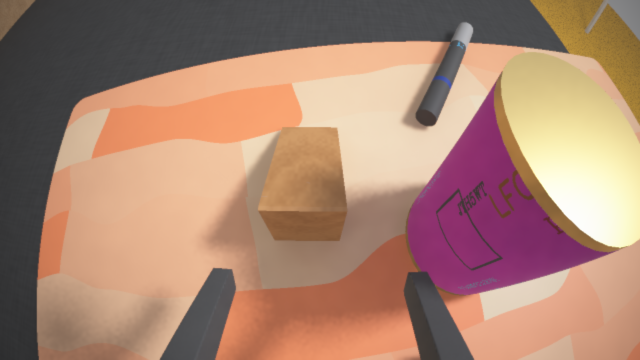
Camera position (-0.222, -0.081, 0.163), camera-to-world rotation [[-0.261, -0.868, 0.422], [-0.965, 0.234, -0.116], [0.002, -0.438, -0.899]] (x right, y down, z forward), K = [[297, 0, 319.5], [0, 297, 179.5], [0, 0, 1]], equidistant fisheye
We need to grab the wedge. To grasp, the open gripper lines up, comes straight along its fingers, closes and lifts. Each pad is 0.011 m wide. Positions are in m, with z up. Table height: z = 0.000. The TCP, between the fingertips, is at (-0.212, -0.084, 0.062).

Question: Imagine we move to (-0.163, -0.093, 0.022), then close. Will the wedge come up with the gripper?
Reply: Yes

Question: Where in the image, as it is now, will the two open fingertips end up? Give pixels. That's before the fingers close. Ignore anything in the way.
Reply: (256, 194) and (368, 196)
